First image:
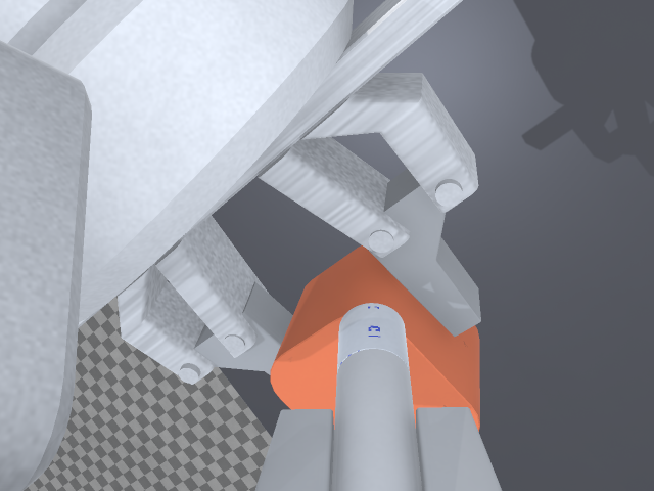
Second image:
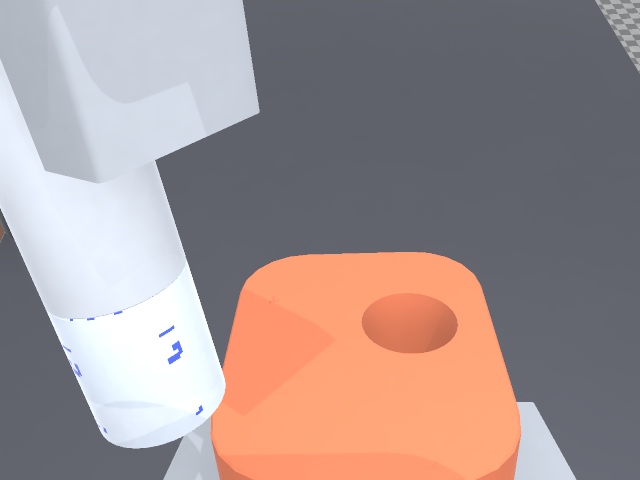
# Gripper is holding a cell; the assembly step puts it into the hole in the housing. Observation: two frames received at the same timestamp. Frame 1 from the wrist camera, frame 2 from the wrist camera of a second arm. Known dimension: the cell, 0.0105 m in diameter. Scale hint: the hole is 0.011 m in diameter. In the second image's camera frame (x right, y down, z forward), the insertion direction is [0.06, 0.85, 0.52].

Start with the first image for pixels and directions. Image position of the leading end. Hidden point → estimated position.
(371, 329)
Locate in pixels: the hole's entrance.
(362, 427)
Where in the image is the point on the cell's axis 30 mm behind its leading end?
(376, 474)
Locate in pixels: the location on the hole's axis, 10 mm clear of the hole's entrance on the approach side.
(354, 466)
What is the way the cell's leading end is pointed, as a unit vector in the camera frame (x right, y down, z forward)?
[0.04, -0.46, 0.89]
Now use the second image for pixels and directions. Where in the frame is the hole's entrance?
(409, 321)
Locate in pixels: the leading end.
(164, 404)
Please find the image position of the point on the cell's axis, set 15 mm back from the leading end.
(103, 244)
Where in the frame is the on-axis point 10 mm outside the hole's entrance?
(410, 248)
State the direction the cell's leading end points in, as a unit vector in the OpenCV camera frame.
[0.18, 0.88, 0.44]
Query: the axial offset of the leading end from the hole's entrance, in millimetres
9 mm
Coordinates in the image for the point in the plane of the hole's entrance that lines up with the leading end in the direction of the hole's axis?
(182, 474)
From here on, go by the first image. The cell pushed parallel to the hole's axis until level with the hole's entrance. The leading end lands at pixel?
(378, 299)
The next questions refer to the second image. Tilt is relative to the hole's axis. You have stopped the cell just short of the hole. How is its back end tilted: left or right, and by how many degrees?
Left, 7°
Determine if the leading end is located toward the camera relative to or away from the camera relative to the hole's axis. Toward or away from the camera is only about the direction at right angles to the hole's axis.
Toward
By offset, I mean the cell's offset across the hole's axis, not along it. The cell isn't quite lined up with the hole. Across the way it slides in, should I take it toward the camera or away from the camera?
away
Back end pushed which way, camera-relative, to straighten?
Toward the camera.
